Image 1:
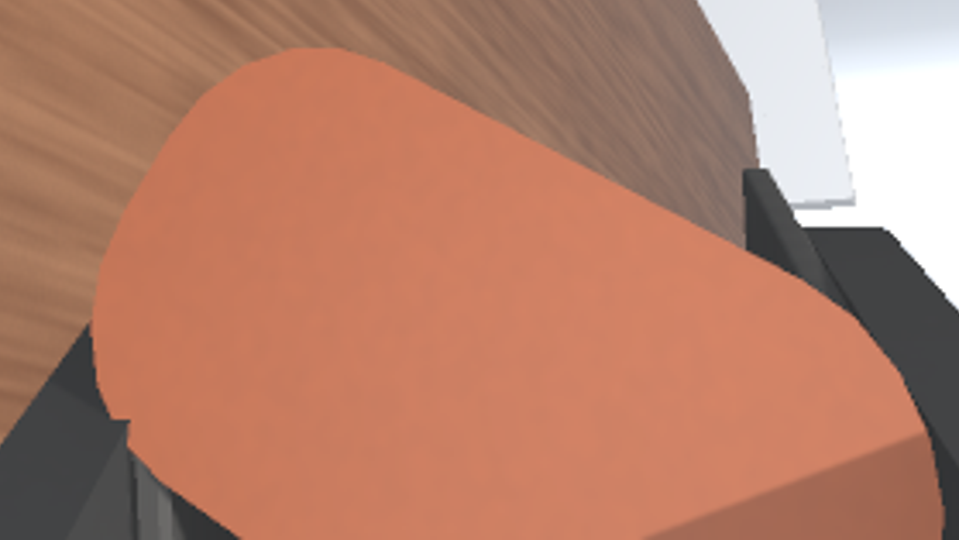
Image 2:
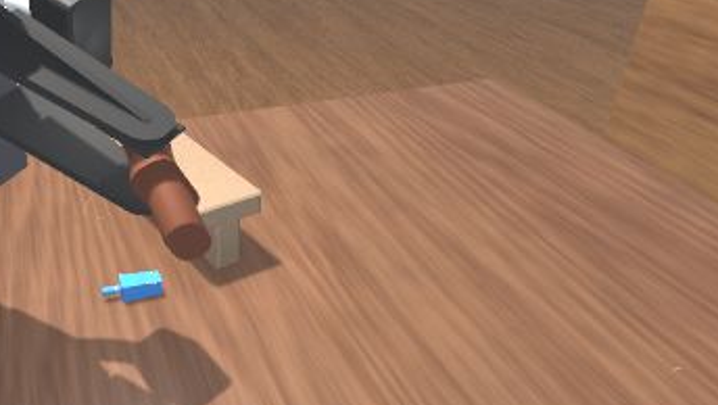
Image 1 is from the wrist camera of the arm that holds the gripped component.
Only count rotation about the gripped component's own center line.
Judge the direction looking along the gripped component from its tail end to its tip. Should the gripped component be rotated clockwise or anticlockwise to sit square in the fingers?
anticlockwise

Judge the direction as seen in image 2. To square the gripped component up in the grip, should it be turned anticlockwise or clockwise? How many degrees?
28.6 degrees clockwise

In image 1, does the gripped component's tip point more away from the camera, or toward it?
away

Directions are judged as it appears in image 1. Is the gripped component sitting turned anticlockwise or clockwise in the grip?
clockwise

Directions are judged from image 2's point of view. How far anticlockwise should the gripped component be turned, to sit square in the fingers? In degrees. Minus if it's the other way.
-28.6
